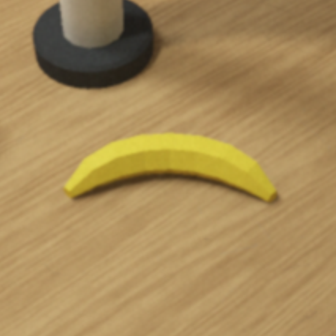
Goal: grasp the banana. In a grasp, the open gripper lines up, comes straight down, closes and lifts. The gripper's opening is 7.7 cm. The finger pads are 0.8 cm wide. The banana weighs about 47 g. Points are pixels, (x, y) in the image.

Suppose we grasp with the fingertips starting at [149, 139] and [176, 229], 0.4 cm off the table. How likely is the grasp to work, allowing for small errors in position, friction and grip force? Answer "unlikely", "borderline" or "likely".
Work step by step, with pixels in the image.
Way in: clear.
The fingers overlap it by 1.9 cm from their tips.
Width at the pads: 2.6 cm
Once gripped, the pads press on it head-on.
Weight: about 47 g
Center of mass: [170, 161], 1.1 cm horizontally from the middle of where it's gripped
The pads can hold that.
Answer: likely
